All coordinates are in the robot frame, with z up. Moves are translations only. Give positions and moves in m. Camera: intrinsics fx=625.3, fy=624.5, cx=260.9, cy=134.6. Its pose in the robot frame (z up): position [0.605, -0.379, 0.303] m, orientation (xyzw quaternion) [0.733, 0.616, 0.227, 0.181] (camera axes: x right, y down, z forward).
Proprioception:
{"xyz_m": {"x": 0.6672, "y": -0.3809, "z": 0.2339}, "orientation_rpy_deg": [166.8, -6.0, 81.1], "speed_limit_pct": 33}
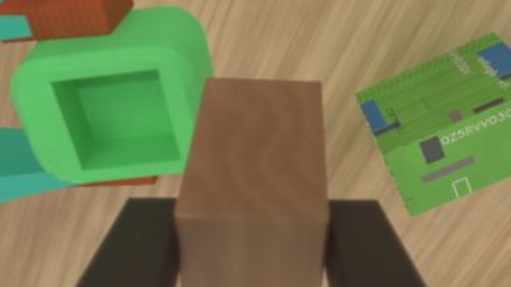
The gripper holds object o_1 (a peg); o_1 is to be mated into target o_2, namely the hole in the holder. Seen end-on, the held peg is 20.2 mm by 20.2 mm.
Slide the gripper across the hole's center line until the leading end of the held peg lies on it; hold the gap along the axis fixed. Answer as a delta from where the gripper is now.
{"x": 0.0003, "y": -0.0290, "z": -0.0036}
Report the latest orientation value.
[166.8, -6.0, 81.1]
